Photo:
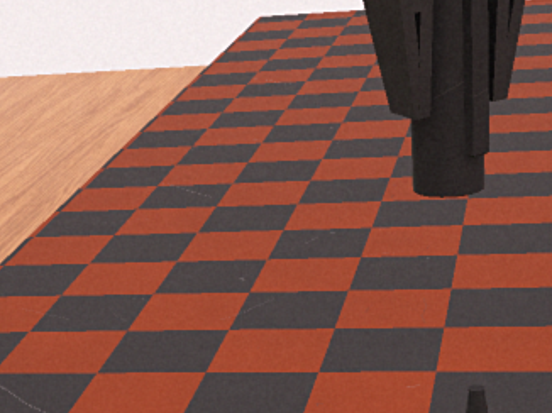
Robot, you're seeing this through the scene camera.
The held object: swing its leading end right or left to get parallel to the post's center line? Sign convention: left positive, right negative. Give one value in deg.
-0.5
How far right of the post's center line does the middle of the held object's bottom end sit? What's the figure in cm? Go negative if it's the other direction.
-0.48
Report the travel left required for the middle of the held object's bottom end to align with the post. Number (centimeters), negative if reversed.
-0.48
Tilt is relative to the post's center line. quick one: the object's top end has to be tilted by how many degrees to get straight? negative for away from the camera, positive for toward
+2.4°
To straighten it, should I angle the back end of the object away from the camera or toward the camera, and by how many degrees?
Toward the camera, 2.4 degrees
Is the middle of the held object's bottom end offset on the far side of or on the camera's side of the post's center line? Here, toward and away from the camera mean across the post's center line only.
far side
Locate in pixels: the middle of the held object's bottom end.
(448, 189)
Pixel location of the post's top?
(476, 387)
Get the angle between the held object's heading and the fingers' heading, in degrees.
3.2°
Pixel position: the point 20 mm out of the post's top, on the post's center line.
(474, 304)
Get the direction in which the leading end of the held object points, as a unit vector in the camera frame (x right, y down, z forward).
[0.08, 0.93, 0.37]
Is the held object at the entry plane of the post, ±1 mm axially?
no
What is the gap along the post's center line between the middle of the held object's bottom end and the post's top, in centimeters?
4.39 cm
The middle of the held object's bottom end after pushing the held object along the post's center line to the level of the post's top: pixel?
(454, 375)
